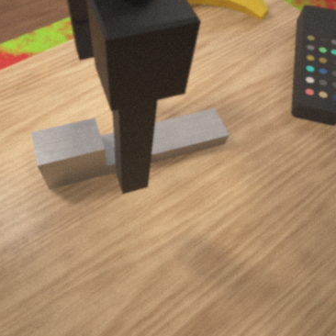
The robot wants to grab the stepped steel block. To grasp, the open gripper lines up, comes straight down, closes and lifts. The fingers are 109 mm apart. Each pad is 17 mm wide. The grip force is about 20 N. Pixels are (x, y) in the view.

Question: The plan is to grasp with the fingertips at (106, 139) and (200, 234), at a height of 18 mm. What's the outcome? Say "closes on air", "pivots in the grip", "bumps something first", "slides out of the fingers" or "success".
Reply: bumps something first
